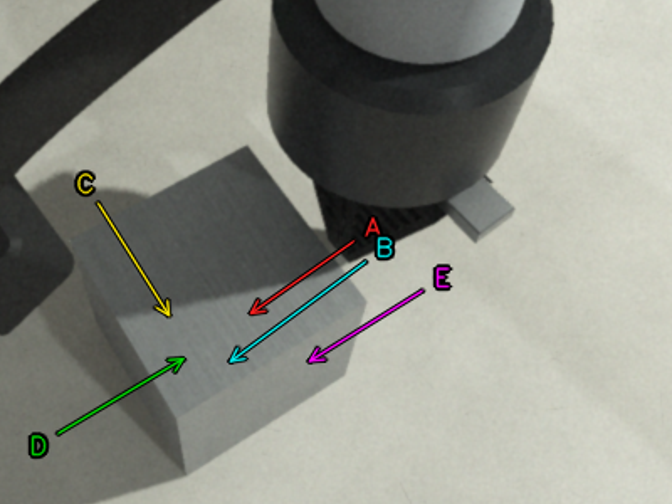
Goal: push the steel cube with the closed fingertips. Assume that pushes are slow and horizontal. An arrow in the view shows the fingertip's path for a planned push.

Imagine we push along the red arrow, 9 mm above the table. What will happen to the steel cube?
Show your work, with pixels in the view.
The push goes from (353, 241) to (251, 313).
In the view, it goes mostly left.
The center of mass is at (216, 312). Projected to the push's height, it's at (217, 338).
The push's line passes through the center of mass.
Pushing left, through the center of mass, slides it with almost no turn.
Answer: It slides along with almost no turn.
